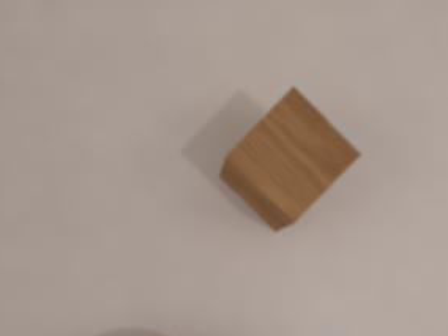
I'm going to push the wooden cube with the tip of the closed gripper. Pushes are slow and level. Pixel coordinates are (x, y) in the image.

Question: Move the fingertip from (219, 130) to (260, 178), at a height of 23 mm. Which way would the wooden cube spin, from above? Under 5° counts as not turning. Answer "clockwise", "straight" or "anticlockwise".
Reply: anticlockwise
